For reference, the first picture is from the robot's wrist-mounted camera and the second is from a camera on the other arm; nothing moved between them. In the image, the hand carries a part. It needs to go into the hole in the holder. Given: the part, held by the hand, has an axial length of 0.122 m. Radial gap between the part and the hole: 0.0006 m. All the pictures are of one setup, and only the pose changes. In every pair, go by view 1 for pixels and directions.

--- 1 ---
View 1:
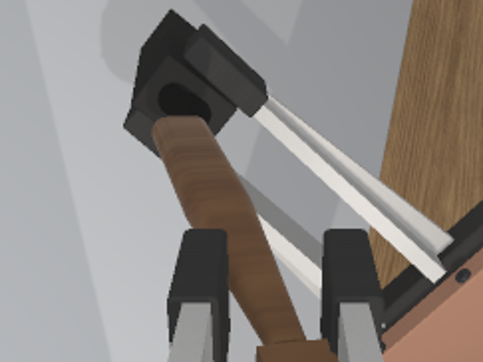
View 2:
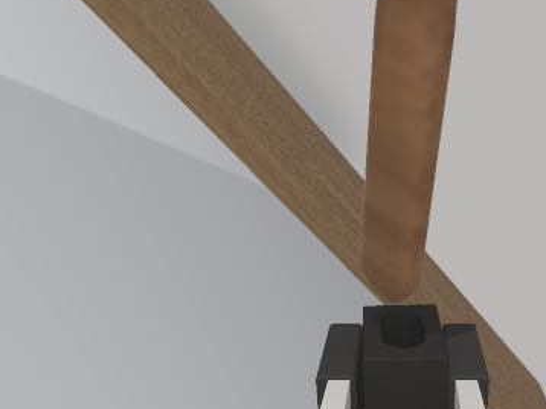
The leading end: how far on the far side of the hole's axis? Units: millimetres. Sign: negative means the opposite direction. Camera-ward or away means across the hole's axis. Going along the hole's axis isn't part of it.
2.2
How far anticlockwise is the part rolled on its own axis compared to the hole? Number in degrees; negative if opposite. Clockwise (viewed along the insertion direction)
37
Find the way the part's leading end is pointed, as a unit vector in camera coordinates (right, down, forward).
[-0.26, -0.51, 0.82]

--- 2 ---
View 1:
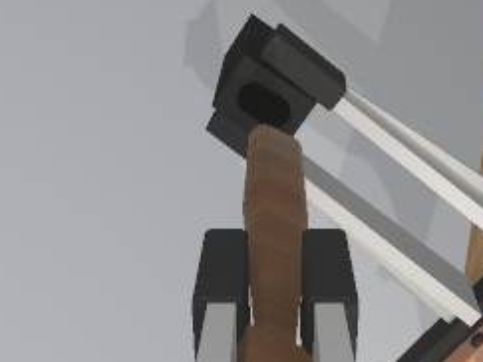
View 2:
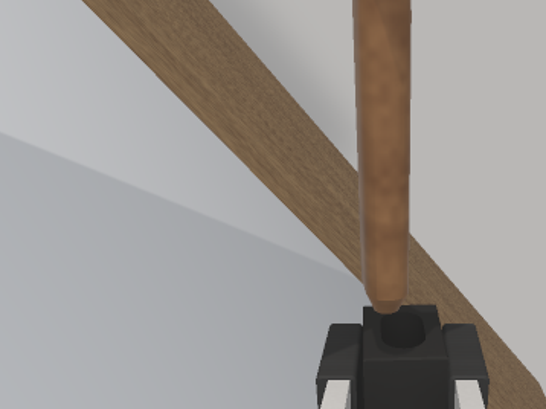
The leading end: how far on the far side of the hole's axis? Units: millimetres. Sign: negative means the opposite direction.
6.5
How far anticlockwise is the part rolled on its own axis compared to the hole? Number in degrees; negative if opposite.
7
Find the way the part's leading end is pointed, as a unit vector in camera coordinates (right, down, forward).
[0.02, -0.47, 0.88]

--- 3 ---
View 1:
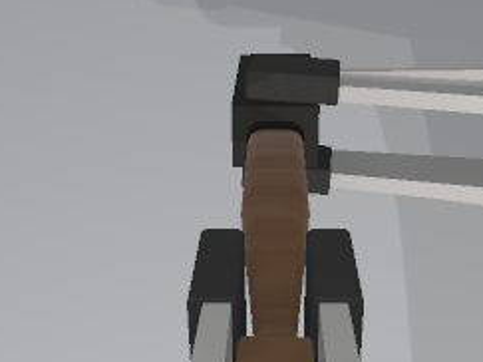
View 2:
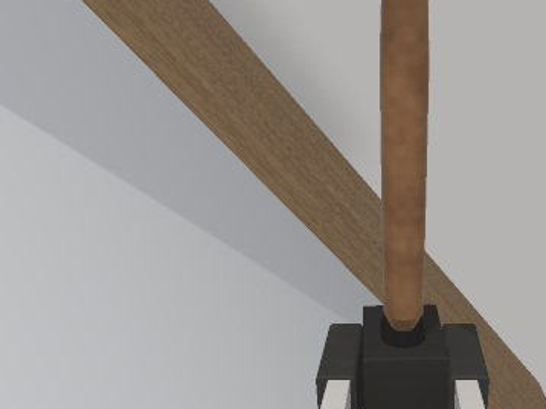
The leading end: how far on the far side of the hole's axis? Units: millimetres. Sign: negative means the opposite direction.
0.0
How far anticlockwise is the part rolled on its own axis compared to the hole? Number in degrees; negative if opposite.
0
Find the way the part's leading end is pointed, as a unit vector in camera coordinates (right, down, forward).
[0.02, -0.47, 0.88]
